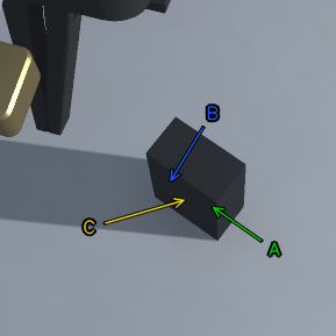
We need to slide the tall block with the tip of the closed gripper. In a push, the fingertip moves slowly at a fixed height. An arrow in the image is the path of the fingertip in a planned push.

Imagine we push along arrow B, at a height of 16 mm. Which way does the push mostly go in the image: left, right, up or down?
down

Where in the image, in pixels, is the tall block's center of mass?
(197, 181)

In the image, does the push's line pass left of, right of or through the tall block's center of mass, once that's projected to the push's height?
Left of it

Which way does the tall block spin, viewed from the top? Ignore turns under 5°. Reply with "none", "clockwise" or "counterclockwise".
counterclockwise
